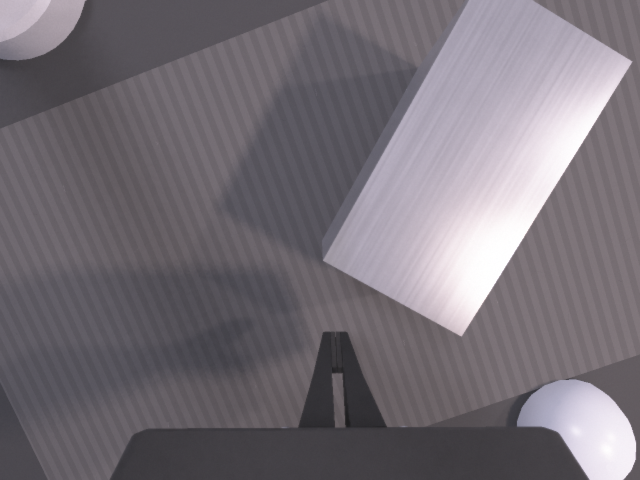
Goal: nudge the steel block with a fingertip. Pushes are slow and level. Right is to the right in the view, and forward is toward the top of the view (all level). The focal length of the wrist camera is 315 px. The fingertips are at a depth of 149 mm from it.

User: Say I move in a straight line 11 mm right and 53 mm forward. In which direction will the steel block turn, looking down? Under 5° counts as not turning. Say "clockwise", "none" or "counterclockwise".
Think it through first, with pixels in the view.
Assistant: The push goes from (335, 334) to (360, 222).
In the view, it goes mostly up.
The center of mass is at (435, 175). Projected to the push's height, it's at (444, 172).
The push's line passes left of the center of mass.
Pushing up, left of the center of mass, turns it clockwise.
Answer: clockwise
